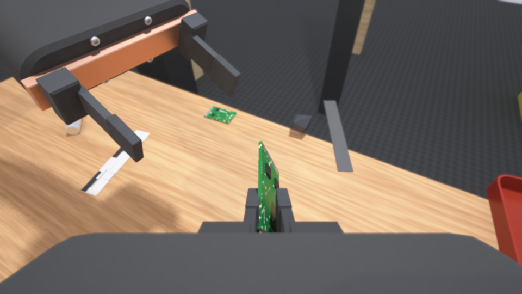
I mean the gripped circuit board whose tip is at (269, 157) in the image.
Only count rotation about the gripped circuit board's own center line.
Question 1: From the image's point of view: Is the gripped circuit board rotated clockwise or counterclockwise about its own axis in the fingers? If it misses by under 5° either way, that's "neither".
Counterclockwise
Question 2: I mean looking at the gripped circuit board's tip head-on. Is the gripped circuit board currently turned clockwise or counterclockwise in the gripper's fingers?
Clockwise
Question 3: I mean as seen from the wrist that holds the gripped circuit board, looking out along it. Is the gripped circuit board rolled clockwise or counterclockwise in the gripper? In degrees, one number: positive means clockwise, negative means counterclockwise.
-19
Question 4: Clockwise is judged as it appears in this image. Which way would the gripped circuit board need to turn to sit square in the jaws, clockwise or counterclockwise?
Clockwise
